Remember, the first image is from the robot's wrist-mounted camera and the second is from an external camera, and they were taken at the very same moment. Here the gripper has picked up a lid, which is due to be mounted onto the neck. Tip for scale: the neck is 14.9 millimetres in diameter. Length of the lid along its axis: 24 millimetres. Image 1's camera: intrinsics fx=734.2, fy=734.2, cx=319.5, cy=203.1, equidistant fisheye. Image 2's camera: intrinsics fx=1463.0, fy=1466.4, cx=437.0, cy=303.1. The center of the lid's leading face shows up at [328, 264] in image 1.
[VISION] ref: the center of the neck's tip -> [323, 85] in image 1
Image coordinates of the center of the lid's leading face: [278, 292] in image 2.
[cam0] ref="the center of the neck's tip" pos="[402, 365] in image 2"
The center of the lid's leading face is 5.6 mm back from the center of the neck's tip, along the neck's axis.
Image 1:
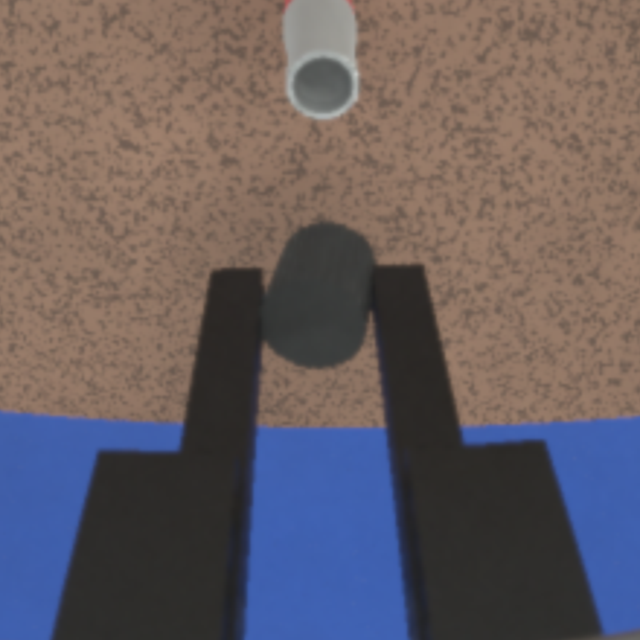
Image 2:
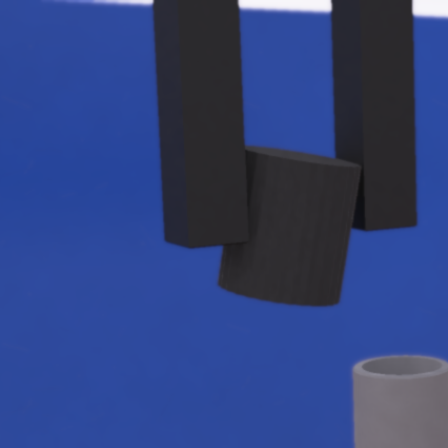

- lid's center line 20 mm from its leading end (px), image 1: [314, 314]
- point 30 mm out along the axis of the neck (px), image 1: [326, 149]
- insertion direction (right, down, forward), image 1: [-0.02, -0.49, 0.87]
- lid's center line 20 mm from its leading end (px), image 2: [296, 178]
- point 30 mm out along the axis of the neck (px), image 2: [398, 166]
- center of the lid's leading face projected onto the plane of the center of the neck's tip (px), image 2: [279, 325]
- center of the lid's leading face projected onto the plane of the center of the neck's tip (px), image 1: [328, 250]
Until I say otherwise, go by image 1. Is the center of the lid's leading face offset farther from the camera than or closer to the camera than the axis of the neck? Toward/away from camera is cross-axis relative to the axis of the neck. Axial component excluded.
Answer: farther
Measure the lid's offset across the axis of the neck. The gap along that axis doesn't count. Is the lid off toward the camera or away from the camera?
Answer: away from the camera
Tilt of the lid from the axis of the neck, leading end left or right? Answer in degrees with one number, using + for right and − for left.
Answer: 9
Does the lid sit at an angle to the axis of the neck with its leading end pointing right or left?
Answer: right
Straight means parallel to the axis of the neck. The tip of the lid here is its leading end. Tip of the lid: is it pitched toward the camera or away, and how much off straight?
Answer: Away, 5°
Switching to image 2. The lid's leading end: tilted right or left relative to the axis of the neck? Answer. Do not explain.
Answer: left
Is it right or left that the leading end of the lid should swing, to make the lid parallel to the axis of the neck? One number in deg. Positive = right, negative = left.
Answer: 10
